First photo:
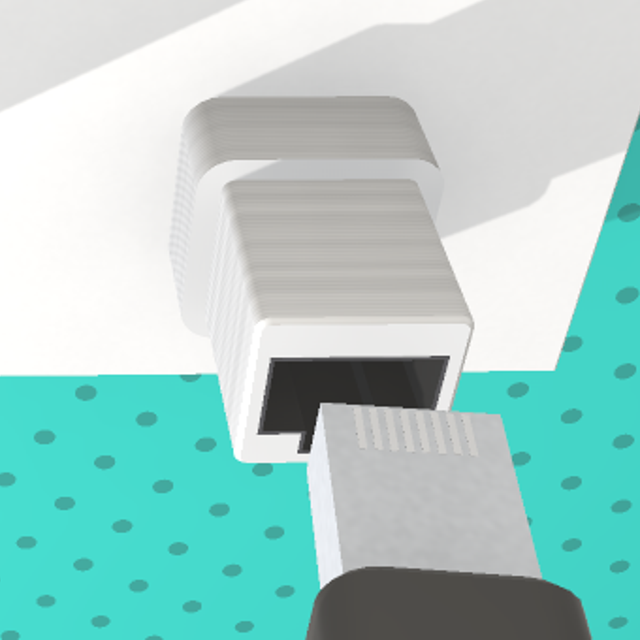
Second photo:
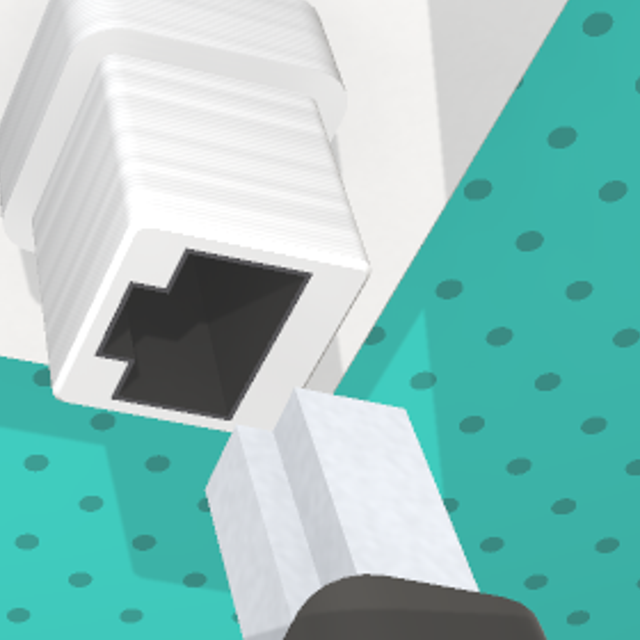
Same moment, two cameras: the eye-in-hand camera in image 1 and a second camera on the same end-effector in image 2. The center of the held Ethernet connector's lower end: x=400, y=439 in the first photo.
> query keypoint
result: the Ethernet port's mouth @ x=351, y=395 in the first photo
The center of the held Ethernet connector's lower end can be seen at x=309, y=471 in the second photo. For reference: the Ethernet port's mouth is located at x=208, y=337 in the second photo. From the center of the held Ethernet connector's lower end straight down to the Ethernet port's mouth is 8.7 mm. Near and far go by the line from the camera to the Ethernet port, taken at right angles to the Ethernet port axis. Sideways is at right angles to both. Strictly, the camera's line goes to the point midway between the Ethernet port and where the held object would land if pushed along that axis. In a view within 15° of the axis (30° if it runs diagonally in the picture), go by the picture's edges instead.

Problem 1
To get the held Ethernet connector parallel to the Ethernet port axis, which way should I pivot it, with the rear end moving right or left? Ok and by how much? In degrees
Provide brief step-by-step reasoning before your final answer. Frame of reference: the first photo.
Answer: Tip at x=400, y=439
10 mm back along its center line: x=423, y=563
If it were straight, that would be at x=440, y=562
The difference has a component of 16.9 px left
At about 16.59 px/mm, that's 16.9 / 16.59 = 1.0 mm
Its rear end leans asin(1.0 / 10) = 6° that way, so its tip points right
Answer: right, 6°

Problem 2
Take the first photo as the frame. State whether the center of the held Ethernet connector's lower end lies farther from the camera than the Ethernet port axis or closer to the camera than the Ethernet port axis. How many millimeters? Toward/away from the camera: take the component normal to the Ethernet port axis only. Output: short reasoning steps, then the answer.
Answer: The first photo: tip at x=400, y=439, Ethernet port at x=351, y=395
The second photo: tip at x=309, y=471, Ethernet port at x=208, y=337
Let g be the gap along the axis, d the offset away from the first photo's camera, and s the offset to the right in the first photo
s ≈ 2.3 mm
In the first photo it looks 3.6 mm out along the axis: 0.75 g + 0.67 d - 0.01 s = 3.6
In the second photo it looks 4.0 mm across the axis (right is positive): -0.99 d - 0.16 s = 4.0
Solving: g = 8.8 mm, d = -4.4 mm
Answer: closer, 4.4 mm
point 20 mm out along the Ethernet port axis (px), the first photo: x=421, y=629
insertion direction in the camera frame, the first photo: [-0.03, -0.59, 0.80]
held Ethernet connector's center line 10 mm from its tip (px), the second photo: x=354, y=606
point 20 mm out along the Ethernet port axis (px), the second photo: x=270, y=619
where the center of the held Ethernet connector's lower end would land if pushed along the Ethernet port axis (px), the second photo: x=280, y=358
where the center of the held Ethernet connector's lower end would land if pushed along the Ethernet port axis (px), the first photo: x=370, y=347

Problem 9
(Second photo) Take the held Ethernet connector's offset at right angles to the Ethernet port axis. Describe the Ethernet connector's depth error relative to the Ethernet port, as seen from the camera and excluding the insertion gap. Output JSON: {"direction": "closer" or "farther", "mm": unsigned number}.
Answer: {"direction": "farther", "mm": 3.1}
